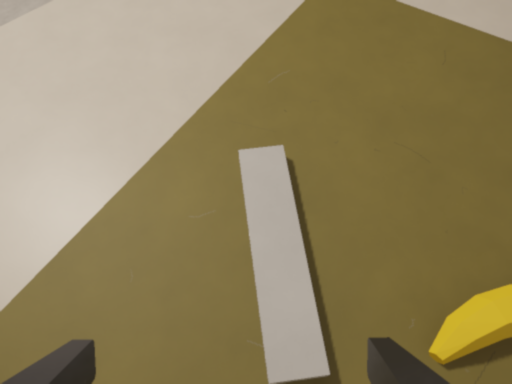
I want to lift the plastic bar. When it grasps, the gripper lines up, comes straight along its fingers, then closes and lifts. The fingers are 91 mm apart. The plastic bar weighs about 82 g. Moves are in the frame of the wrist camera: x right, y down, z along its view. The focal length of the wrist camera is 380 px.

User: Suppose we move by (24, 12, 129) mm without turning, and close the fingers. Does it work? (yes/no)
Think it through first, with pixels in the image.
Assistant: Open fingertips: (211, 291) and (345, 290)
Their height above the table: 11 mm
Way in: clear.
The fingers overlap it by 9 mm from their tips.
Width at the pads: 38 mm
Once gripped, the pads press on it about 5° from head-on.
Weight: about 82 g
Center of mass: (276, 248)
The pads can hold that.
Answer: yes

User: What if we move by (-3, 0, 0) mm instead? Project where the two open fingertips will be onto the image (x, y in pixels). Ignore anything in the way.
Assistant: (86, 357) and (358, 355)

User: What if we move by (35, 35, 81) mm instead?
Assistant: (221, 356) and (388, 355)
